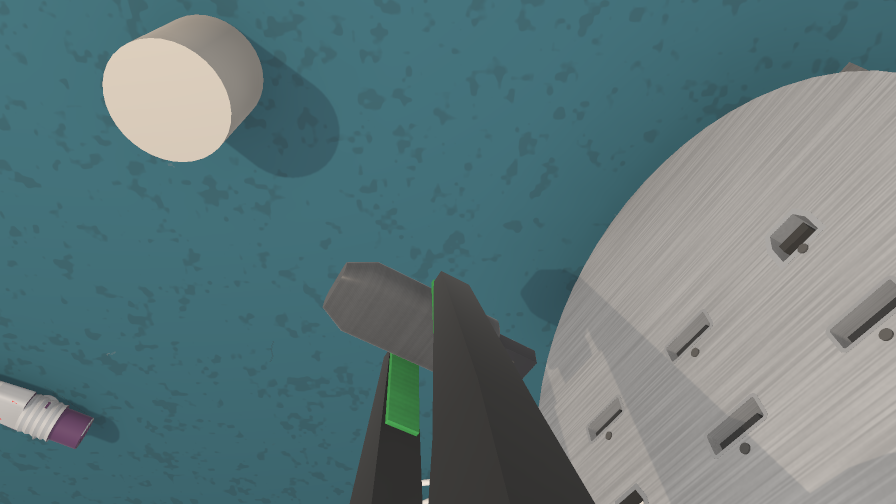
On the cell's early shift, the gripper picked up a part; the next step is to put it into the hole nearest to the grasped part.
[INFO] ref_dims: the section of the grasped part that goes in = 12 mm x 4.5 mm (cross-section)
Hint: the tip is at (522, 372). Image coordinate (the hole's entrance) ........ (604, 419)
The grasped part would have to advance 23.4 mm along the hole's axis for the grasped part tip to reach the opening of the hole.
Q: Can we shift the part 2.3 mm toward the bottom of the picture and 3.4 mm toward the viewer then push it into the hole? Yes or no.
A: Yes. It's already straight, so go ahead.
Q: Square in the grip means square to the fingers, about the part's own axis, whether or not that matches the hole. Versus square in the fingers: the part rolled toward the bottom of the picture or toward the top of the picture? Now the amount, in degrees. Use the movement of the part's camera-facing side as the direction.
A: 6° down
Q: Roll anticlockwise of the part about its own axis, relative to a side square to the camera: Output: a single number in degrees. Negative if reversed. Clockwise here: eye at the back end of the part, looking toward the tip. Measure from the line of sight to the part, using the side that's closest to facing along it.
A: -36
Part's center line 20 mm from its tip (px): (450, 339)
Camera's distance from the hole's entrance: 15.6 cm
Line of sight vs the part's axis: 63°
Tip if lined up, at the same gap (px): (524, 384)
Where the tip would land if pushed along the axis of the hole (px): (600, 407)
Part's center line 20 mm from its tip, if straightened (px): (449, 340)
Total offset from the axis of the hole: 4.1 mm
